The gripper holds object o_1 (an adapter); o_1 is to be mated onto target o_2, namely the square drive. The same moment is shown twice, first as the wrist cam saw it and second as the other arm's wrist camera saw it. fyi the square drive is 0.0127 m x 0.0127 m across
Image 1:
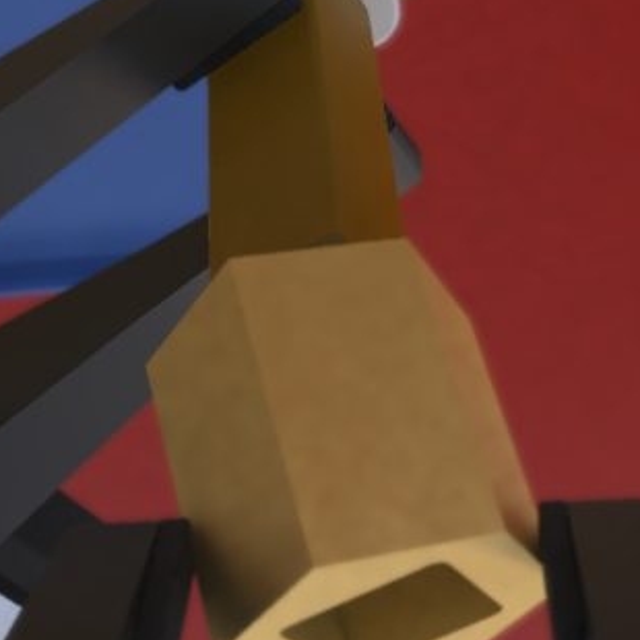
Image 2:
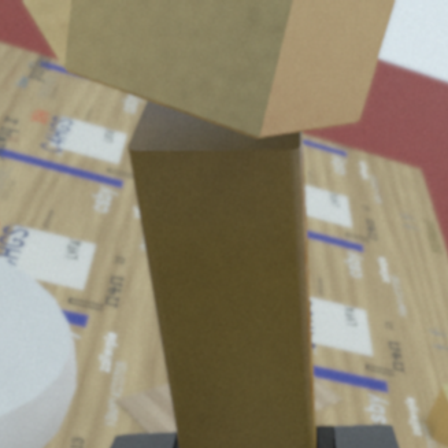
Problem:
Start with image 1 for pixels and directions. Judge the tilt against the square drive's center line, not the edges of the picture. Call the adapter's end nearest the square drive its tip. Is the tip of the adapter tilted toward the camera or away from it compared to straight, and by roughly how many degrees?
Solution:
Toward the camera, 15.1°
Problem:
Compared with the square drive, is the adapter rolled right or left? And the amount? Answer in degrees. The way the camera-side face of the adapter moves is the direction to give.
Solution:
5.3° right
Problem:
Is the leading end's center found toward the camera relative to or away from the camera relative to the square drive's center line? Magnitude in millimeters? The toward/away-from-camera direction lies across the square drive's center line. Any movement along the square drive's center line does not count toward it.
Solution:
1.4 mm toward
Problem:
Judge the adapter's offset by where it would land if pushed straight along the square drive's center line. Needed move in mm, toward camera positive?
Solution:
-1.4 mm
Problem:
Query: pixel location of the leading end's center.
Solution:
(312, 338)
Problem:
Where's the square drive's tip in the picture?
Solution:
(317, 319)
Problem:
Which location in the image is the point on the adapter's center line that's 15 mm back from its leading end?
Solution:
(360, 500)
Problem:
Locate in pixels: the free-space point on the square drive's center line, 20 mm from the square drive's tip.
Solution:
(333, 496)
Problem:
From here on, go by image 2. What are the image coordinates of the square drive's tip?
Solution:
(220, 121)
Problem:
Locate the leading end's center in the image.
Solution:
(195, 65)
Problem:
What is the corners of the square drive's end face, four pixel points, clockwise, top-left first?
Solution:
(149, 95), (301, 95), (300, 150), (125, 150)
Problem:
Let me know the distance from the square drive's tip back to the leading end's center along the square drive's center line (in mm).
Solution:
4.0
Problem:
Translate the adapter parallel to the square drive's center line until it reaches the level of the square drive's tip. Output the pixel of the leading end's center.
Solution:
(201, 120)
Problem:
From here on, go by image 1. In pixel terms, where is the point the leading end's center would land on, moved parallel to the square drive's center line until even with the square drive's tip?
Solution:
(310, 306)
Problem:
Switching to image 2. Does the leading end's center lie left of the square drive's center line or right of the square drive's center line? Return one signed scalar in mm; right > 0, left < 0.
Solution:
-1.4
